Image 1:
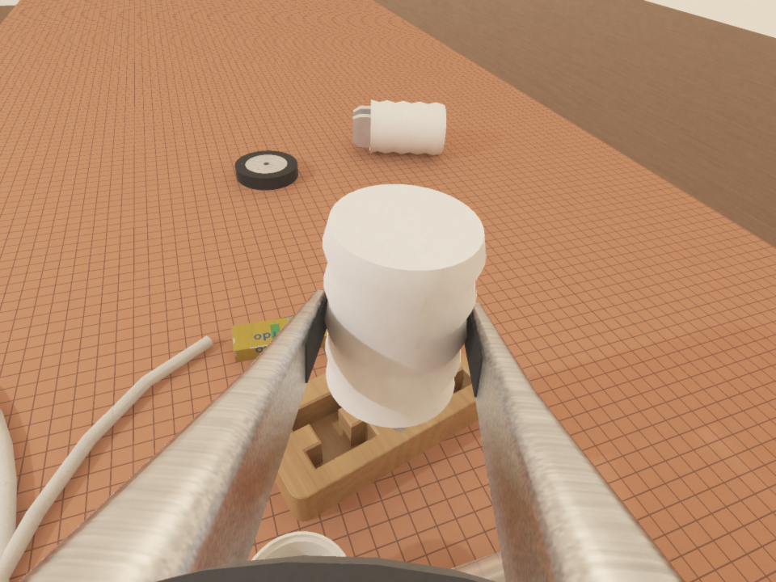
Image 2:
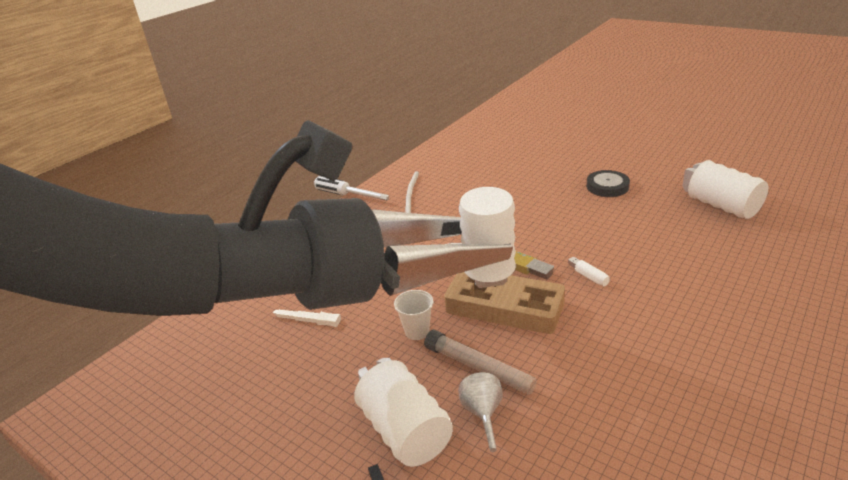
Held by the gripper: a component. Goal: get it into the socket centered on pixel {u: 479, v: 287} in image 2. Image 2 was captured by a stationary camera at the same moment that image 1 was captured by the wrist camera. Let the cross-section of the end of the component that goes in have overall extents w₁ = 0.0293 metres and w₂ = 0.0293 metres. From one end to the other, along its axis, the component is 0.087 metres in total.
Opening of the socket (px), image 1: [330, 424]
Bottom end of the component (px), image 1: [387, 399]
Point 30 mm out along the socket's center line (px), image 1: [328, 382]
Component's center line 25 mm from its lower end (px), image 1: [391, 359]
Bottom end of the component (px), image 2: [489, 279]
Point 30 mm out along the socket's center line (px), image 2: [477, 262]
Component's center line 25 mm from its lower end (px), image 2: [488, 257]
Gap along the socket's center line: 27.0 mm
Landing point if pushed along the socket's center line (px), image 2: [490, 301]
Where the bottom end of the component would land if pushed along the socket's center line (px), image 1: [384, 436]
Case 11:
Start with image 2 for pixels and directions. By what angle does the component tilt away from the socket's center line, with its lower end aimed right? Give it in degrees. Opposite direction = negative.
0
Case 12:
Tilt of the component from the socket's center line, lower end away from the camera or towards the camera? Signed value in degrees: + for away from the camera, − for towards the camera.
1
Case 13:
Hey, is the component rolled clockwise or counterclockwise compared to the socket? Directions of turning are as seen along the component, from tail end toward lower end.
Counterclockwise
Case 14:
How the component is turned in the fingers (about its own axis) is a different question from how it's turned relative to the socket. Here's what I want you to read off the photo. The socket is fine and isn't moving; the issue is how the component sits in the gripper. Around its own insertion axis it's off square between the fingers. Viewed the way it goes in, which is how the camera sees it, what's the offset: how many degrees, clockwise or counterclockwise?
26 degrees clockwise
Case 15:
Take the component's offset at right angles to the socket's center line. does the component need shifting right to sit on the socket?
no
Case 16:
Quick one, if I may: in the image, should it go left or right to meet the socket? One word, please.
left
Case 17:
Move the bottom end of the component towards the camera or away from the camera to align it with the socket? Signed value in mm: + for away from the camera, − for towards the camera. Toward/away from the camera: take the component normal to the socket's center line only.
23.0
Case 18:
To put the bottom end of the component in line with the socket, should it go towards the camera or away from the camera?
Away
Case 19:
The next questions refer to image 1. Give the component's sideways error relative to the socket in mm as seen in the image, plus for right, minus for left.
+24.6 mm
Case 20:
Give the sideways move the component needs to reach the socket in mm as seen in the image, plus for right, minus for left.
-24.6 mm
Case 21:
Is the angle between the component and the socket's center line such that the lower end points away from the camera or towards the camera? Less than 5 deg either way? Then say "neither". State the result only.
neither
